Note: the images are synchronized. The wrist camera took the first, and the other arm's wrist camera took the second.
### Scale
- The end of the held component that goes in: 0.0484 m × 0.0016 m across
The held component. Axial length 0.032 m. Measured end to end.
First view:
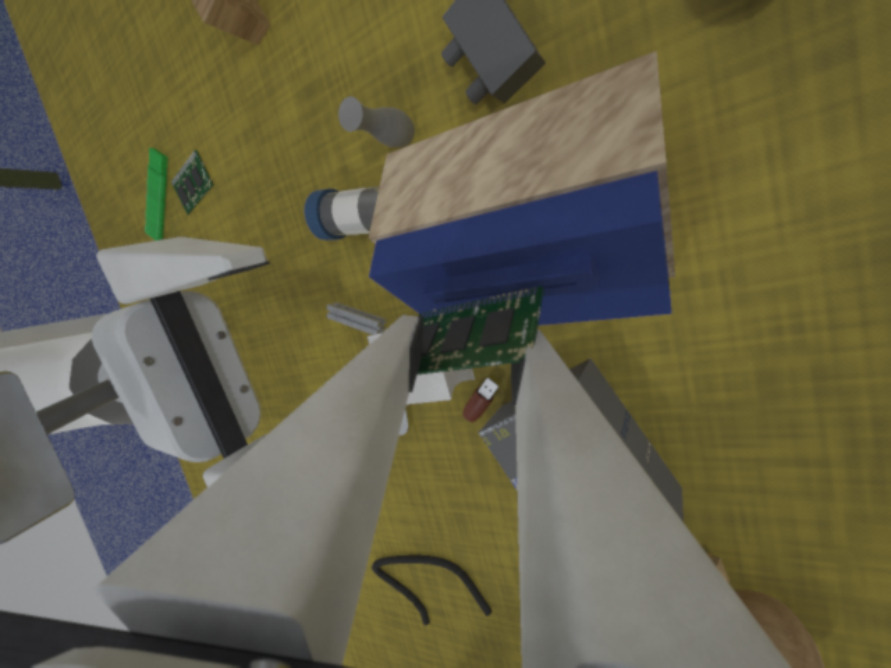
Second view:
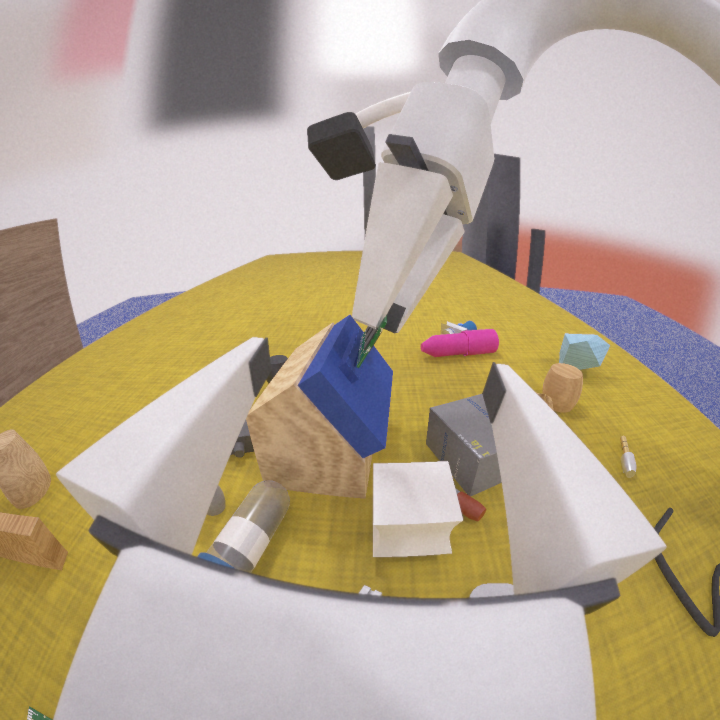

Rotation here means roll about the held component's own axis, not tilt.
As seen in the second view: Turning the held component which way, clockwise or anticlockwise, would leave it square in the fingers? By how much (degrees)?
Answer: clockwise, 29.8°
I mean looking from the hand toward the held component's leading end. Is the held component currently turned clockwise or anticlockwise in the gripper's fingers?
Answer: anticlockwise
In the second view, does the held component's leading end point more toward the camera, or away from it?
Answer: away
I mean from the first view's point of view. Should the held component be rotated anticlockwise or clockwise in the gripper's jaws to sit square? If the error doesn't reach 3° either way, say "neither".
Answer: clockwise
